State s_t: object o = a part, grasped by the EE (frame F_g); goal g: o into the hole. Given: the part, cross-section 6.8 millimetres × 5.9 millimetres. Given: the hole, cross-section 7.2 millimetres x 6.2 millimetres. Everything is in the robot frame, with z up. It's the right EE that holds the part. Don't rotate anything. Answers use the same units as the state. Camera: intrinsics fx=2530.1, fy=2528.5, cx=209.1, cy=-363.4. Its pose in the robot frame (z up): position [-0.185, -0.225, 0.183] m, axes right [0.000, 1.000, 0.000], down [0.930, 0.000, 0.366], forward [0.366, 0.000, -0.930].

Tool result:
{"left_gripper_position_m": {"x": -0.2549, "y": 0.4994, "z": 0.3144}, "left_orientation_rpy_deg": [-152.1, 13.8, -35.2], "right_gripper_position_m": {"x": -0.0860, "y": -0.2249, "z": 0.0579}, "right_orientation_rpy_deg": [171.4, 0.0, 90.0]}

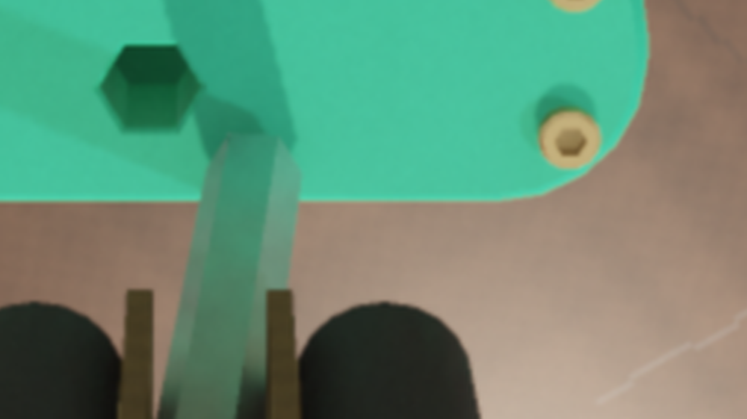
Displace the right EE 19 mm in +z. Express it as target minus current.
{"x": 0.0000, "y": 0.0000, "z": 0.0190}
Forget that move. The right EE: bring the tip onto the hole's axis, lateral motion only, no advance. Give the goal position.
{"x": -0.0916, "y": -0.2322, "z": 0.0571}
